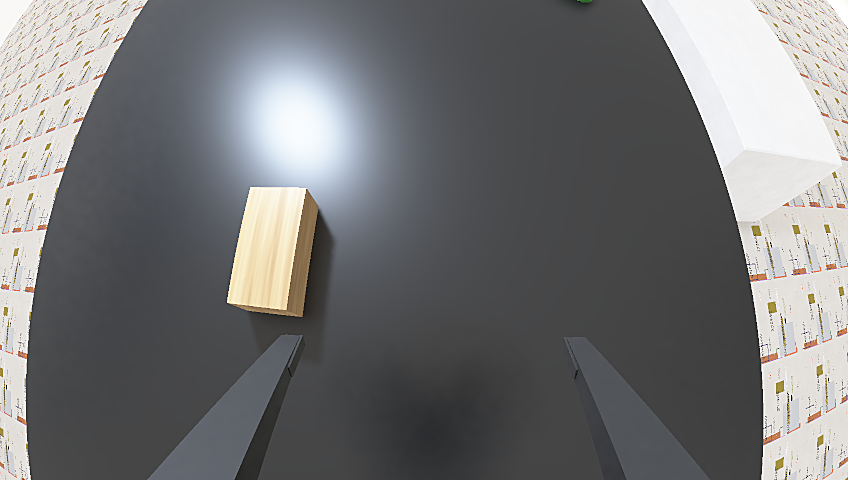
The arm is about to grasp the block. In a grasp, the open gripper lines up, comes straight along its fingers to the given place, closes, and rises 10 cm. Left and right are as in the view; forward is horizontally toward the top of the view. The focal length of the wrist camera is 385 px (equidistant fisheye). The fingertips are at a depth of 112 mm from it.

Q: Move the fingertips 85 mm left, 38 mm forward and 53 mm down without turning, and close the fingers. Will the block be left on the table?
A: No.

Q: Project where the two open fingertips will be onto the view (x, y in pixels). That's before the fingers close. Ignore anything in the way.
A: [195, 264] and [336, 268]

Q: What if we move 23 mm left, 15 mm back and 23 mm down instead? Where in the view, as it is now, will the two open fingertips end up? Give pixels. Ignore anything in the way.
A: [267, 381] and [481, 391]

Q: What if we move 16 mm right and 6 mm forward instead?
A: [353, 323] and [605, 320]

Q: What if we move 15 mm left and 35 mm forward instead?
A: [271, 233] and [509, 234]

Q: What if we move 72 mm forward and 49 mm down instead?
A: [349, 195] and [515, 196]

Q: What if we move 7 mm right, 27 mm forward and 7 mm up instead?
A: [323, 250] and [582, 251]

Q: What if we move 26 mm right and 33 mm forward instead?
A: [390, 240] and [623, 241]

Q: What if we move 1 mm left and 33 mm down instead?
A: [329, 346] and [533, 348]

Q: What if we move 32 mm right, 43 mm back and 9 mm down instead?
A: [409, 473] and [640, 454]
